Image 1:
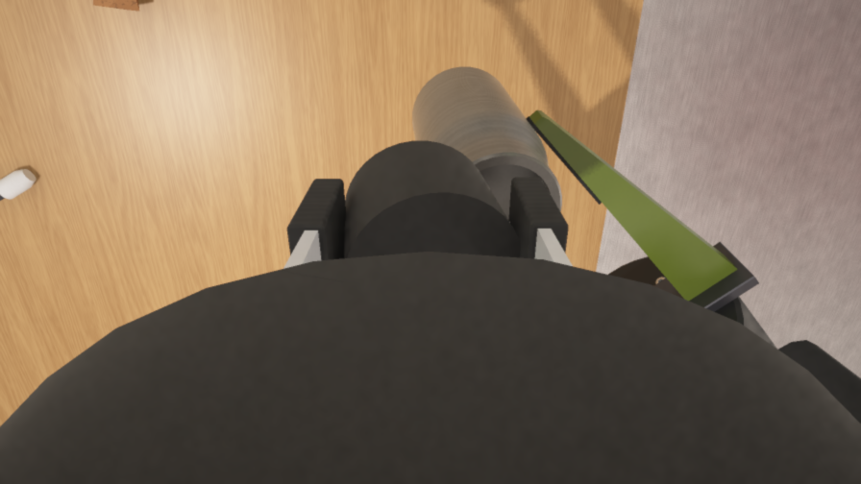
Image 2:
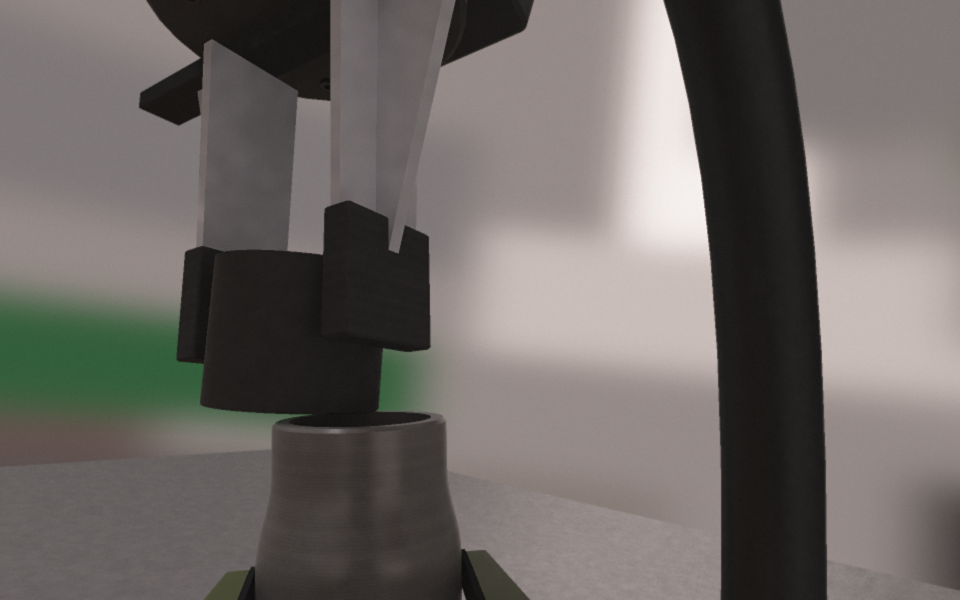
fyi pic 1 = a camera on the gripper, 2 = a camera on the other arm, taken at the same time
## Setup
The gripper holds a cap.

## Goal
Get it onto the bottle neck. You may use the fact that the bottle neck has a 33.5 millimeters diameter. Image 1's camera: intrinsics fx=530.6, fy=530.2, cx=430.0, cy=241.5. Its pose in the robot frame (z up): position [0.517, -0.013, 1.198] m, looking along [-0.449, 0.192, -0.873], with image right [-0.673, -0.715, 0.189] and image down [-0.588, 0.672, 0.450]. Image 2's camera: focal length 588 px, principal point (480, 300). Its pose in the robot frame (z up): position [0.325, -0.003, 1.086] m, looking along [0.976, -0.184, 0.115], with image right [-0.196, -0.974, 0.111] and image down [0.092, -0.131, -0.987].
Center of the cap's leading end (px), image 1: (417, 209)
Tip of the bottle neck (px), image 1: (501, 211)
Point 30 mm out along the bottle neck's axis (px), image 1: (529, 277)
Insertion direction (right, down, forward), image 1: [-0.09, -0.53, 0.84]
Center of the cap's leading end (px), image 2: (292, 406)
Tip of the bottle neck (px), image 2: (361, 418)
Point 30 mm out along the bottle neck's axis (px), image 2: (361, 268)
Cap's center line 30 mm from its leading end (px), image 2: (304, 272)
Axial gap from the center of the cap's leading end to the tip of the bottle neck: 1.5 mm
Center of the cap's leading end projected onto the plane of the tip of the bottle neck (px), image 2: (292, 413)
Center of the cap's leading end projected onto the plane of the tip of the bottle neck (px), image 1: (417, 207)

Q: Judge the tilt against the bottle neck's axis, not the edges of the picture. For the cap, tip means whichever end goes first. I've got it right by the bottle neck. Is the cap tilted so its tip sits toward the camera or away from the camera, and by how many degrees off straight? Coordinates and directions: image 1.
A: Tip away from the camera, 2°

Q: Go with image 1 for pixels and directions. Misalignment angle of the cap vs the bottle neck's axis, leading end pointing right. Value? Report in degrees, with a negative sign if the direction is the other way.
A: -4

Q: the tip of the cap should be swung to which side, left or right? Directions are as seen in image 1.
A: right

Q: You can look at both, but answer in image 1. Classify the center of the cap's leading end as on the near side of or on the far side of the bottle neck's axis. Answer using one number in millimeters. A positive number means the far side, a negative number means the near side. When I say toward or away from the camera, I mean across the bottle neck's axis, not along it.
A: -8.5

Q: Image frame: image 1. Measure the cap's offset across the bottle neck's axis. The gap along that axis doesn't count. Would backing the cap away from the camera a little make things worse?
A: No

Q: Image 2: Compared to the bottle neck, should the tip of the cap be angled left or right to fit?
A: Right.

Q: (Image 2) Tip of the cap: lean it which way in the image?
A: Right
